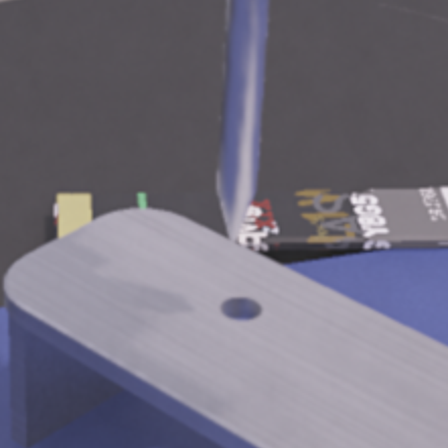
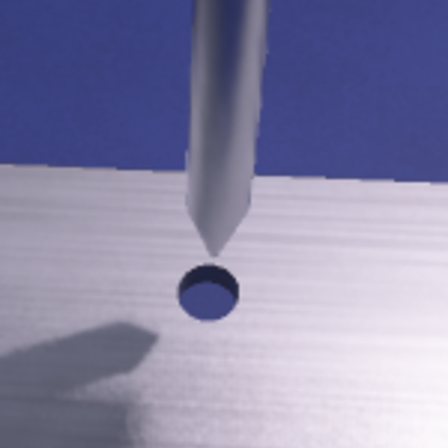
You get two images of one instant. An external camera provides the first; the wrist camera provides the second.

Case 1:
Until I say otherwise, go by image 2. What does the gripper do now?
Swing the held nail's top 3° nearer to the camera, pivoting on its tip. Move the held nail 2.2 mm further from the camera. Then guide it straight in.
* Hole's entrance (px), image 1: [241, 308]
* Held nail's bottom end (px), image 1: [233, 240]
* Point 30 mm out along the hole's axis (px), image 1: [252, 88]
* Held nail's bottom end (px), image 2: [214, 253]
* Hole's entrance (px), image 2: [208, 292]
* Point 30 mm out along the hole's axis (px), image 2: [232, 76]
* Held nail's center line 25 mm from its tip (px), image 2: [229, 34]
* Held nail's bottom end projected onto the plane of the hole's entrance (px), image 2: [207, 316]
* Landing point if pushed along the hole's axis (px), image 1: [229, 315]
